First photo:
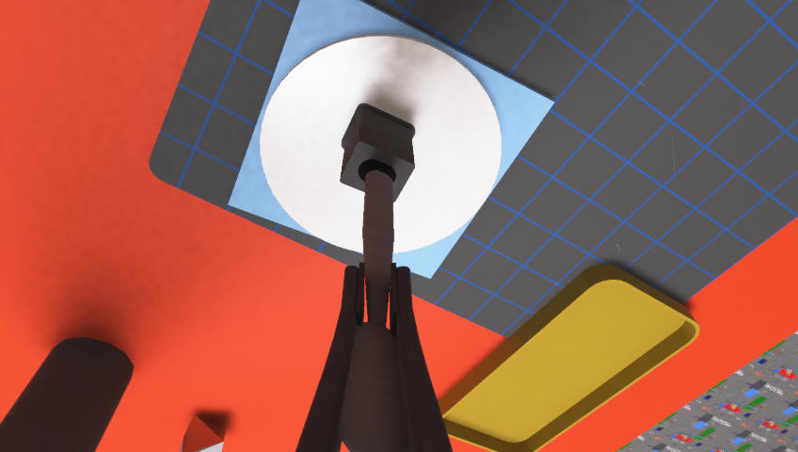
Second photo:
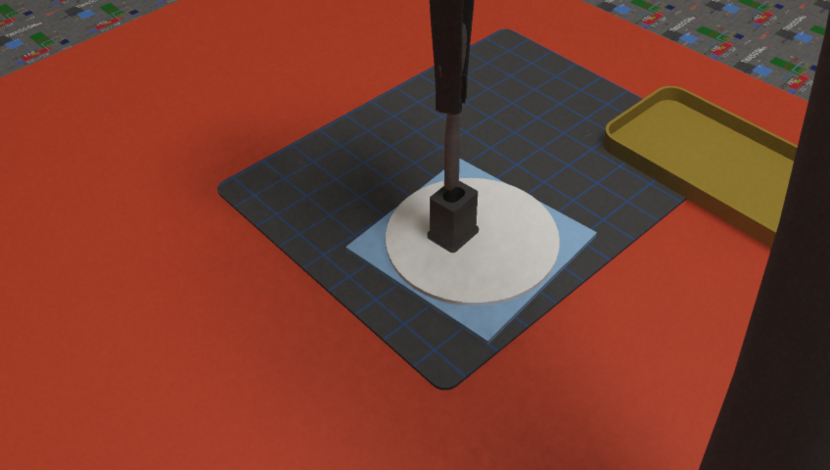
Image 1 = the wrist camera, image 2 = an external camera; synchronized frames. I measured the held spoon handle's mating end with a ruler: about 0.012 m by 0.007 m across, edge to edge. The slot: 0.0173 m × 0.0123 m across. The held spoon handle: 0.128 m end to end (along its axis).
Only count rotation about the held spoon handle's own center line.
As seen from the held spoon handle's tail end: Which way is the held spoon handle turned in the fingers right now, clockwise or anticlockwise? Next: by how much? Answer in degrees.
24° clockwise
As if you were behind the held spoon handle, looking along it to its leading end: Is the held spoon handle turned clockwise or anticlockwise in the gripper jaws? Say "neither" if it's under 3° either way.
clockwise
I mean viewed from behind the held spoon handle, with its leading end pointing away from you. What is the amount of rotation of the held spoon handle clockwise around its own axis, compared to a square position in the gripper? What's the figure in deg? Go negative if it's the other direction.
24
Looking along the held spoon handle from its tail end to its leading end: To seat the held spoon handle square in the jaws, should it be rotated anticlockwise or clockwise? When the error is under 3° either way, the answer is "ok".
anticlockwise
